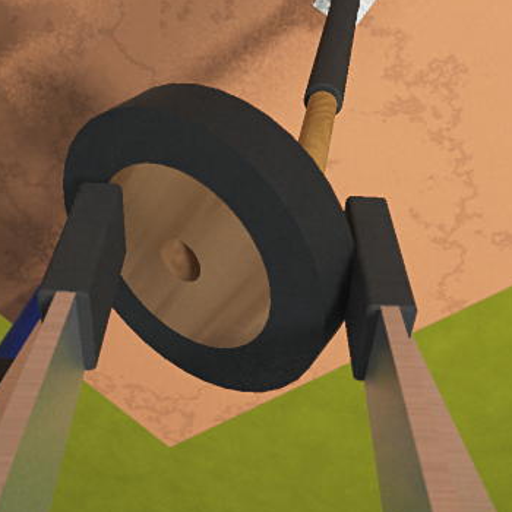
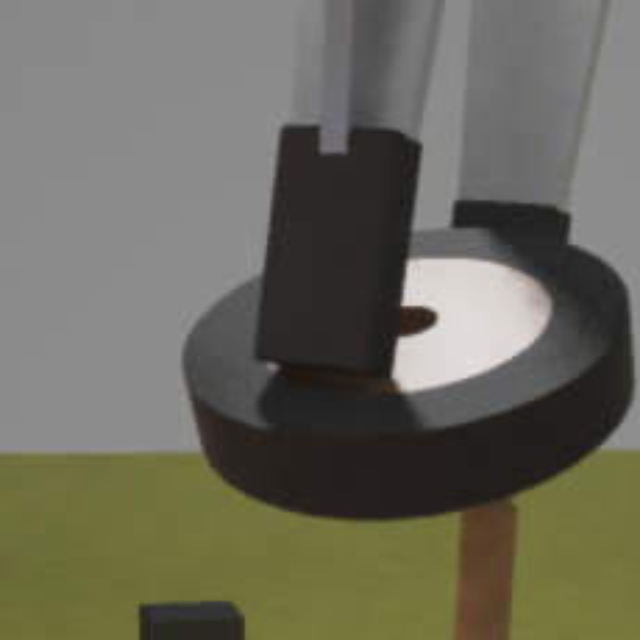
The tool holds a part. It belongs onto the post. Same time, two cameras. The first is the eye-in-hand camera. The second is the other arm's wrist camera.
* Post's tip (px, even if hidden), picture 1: [297, 216]
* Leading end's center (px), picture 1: [220, 226]
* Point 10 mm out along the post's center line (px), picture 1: [290, 250]
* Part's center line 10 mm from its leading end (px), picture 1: [183, 257]
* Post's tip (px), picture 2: [490, 497]
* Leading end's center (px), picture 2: [416, 404]
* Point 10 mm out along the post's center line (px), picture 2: [495, 418]
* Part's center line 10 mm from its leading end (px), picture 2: [405, 328]
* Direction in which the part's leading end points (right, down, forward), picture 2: [0.13, 0.80, 0.58]
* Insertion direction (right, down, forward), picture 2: [-0.05, 0.96, 0.27]
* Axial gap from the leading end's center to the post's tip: 12.4 mm
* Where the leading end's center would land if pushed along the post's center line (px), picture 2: [411, 507]
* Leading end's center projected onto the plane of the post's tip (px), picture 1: [236, 186]
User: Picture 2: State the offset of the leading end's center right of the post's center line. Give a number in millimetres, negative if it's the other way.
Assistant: -9.6
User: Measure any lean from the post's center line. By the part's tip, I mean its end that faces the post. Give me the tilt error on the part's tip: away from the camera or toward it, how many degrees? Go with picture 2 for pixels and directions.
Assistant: Away from the camera, 21°
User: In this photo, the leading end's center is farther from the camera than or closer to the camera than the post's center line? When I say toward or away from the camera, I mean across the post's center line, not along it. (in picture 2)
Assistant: Closer
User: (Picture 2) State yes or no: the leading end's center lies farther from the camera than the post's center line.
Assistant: No
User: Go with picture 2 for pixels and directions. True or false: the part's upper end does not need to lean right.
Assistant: false
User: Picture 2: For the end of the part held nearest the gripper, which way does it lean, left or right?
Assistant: left
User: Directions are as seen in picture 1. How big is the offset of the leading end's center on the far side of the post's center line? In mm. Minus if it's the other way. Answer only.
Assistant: -2.6
